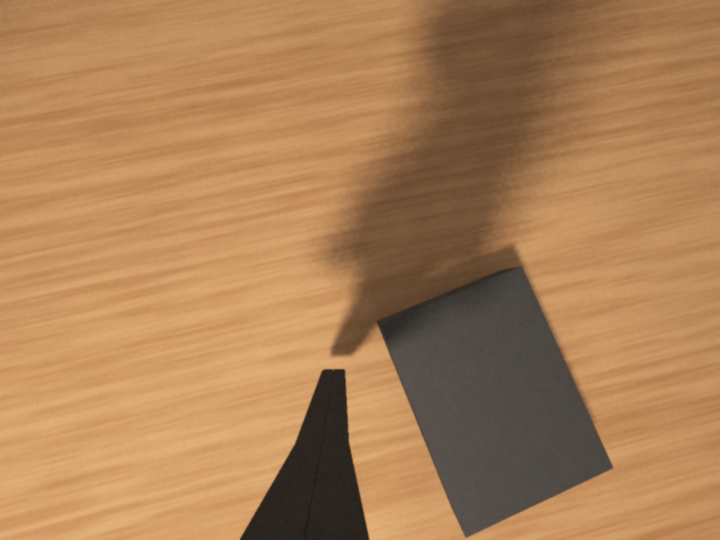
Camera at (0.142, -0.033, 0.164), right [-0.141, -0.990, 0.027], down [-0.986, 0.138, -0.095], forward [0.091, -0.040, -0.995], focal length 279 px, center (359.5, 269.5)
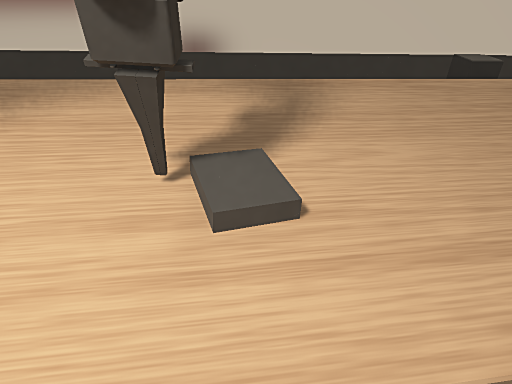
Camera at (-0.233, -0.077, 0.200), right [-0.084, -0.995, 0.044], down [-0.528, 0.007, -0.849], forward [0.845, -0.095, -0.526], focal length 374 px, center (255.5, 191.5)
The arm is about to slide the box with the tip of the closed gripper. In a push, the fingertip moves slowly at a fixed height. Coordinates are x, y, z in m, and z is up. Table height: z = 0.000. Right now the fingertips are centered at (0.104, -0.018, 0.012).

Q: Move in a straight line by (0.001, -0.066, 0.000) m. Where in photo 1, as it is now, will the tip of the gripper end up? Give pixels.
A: (454, 351)

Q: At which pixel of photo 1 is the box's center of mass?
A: (485, 388)

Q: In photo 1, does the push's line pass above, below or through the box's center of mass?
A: Above it

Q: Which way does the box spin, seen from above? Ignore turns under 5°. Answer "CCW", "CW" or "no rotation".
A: CW
